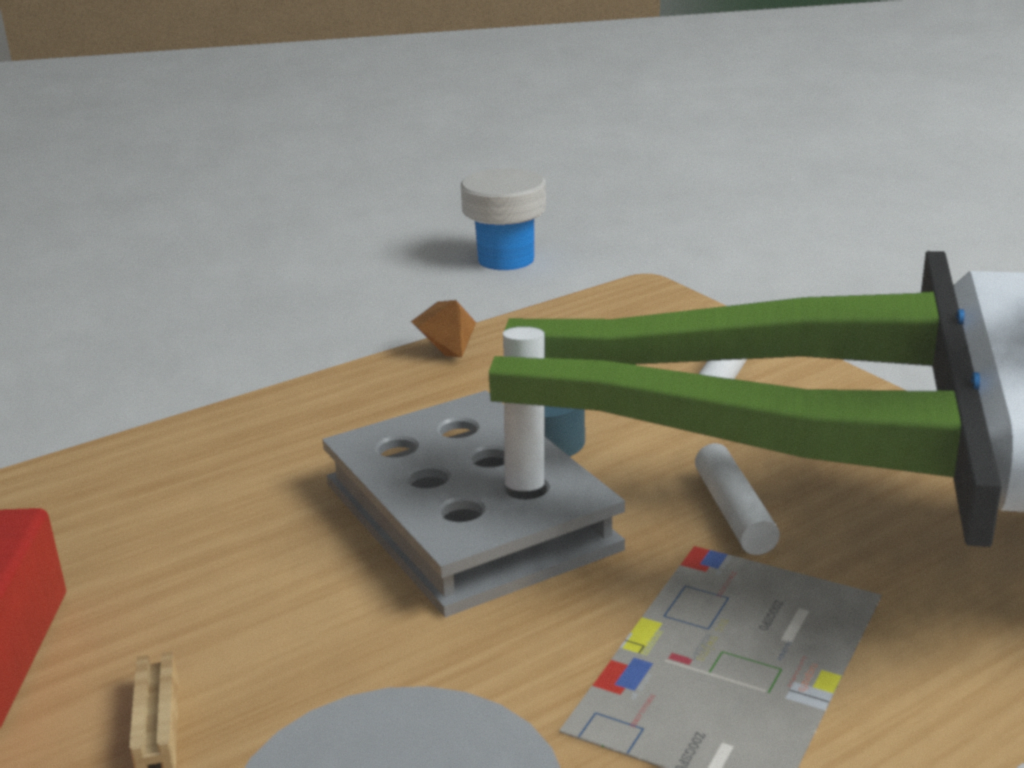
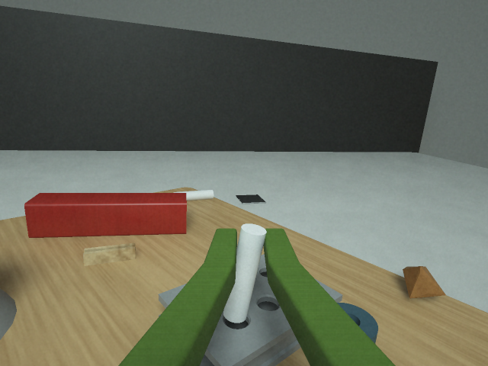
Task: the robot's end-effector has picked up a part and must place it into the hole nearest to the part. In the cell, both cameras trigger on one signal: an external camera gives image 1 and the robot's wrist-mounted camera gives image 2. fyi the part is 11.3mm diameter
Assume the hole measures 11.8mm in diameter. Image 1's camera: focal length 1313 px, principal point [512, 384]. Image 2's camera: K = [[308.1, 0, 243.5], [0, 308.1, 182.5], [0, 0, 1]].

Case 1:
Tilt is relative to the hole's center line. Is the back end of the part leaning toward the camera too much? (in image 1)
No
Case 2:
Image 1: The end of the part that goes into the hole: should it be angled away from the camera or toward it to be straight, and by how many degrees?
Away from the camera, 7°
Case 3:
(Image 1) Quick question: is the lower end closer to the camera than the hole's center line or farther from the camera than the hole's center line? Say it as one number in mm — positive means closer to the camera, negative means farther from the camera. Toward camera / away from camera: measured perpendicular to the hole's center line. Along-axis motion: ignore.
+1
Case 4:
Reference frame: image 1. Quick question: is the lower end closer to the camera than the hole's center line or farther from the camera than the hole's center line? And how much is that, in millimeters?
Closer, 1 mm
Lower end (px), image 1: [524, 482]
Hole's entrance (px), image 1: [526, 487]
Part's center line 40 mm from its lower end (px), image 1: [523, 350]
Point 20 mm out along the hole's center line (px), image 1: [524, 426]
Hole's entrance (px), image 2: [236, 319]
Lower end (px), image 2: [234, 314]
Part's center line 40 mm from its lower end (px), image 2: [251, 239]
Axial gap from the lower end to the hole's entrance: 2 mm
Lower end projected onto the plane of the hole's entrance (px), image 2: [234, 318]
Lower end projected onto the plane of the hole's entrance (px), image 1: [524, 489]
